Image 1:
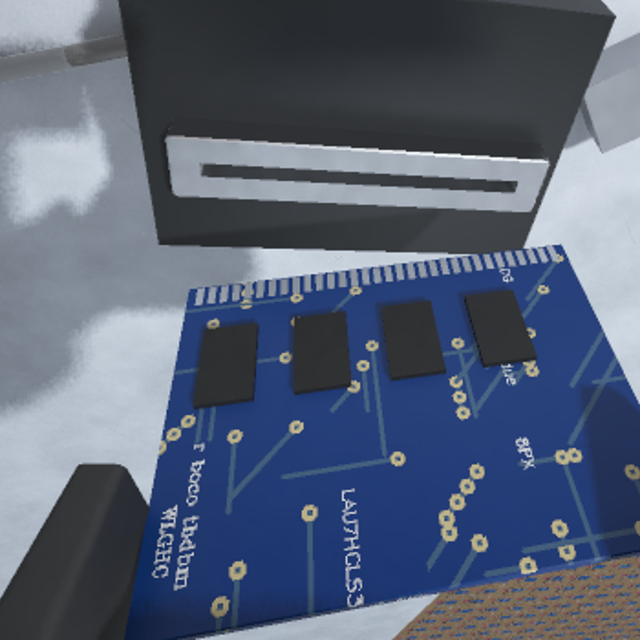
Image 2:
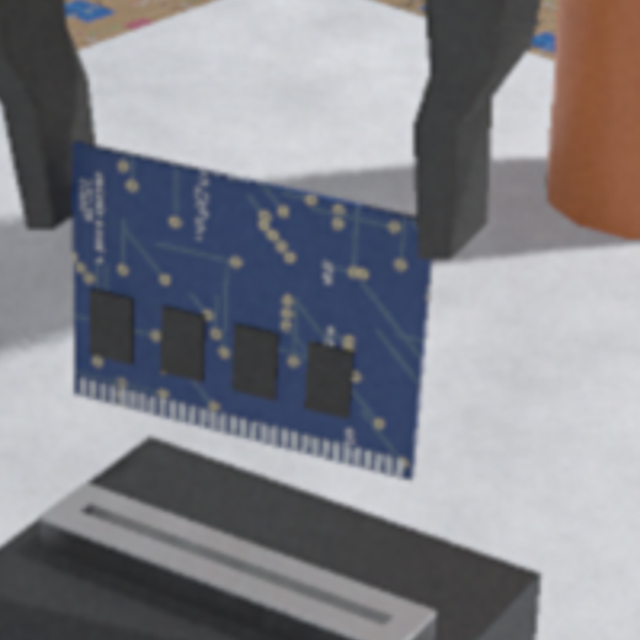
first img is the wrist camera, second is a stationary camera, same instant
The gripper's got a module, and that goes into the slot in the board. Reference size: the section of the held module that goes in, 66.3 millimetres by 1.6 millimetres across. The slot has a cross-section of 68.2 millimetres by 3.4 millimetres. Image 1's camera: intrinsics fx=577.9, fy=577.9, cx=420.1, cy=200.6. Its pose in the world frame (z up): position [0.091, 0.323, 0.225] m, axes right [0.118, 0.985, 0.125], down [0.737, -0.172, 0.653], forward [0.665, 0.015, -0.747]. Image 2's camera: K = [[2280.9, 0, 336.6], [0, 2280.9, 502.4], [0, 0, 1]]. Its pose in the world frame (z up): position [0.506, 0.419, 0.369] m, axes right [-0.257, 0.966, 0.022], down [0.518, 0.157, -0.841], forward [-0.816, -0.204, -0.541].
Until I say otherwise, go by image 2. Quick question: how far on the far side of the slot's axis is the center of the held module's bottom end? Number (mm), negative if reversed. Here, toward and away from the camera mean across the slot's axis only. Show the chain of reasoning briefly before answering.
Image 2: leading end at x=240, y=435, slot at x=231, y=562
Image 1: leading end at x=382, y=268, slot at x=367, y=179
Let g be the gap along the axis, d the offset away from image 2's camera, and s the offset to the right in image 2
s ≈ 1.6 mm
In image 2 it looks 22.9 mm out along the axis: 0.83 g + 0.56 d = 22.9
In image 1 it looks 16.1 mm out along the axis: 0.63 g - 0.72 d - 0.31 s = 16.1
Solving: g = 27.1 mm, d = 0.7 mm
Answer: +0.7
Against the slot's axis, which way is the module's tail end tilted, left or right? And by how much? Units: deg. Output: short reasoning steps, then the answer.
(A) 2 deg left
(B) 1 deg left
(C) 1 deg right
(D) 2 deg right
Leading end at x=240, y=435
50 mm back along its center line: x=250, y=182
If it were straight, that would be at x=240, y=181
The difference has a component of 10.1 px right
At about 5.93 px/mm, that's 10.1 / 5.93 = 1.7 mm
Its tail end leans asin(1.7 / 50) = 2° that way, so its leading end points left
Answer: D
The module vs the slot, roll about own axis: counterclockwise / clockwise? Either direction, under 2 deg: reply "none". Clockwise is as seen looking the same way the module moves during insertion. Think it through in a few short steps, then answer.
Across its leading end, its midline runs from x=81, y=394 to x=406, y=477
Matched to the slot, that would run from x=97, y=381 to x=392, y=492
So it's rolled about 10° counterclockwise
Answer: Counterclockwise
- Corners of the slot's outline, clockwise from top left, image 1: x=199, y=163, x=518, y=181, x=514, y=193, x=200, y=176
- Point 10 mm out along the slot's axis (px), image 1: x=370, y=210
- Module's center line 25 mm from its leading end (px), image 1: x=401, y=393
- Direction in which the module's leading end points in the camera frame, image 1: [-0.16, -0.64, 0.75]
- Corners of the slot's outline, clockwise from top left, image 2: x=79, y=511, x=90, y=503, x=393, y=616, x=383, y=625
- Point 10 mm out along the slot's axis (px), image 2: x=231, y=517
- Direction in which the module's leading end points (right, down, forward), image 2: [-0.06, 0.84, 0.54]
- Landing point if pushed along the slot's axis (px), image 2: x=240, y=560
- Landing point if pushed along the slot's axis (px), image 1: x=372, y=174
